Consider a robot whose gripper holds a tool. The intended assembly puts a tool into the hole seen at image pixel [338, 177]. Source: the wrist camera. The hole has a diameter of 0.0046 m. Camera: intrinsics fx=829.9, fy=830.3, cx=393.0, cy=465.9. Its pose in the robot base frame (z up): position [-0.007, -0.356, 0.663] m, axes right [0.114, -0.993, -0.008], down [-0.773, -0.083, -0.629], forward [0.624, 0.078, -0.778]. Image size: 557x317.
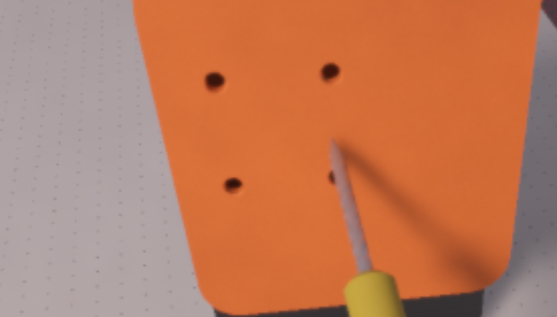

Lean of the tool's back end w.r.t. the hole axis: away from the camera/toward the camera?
away
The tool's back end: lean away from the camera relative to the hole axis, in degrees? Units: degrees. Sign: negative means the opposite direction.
21
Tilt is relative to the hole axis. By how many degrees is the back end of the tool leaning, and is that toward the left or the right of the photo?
3°, toward the right.
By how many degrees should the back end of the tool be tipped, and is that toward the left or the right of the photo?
3°, toward the left.
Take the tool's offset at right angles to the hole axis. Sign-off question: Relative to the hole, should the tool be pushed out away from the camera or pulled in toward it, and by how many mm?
Out away from the camera, 11 mm
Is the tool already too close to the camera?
Yes
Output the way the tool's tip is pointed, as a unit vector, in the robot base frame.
[0.88, 0.33, 0.35]
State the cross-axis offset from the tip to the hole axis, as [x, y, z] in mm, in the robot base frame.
[0.2, -0.9, -10.8]
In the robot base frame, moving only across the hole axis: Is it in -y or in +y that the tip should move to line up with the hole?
-y
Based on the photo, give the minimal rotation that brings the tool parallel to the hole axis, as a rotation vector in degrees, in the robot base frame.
[-5, 20, -6]
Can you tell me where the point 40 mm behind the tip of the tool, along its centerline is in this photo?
(368, 280)
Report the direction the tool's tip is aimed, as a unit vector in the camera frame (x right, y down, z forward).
[-0.23, -0.93, 0.30]
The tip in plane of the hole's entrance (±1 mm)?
yes
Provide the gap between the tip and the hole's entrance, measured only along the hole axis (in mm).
0 mm
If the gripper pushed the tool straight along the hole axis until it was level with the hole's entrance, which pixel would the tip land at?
(331, 137)
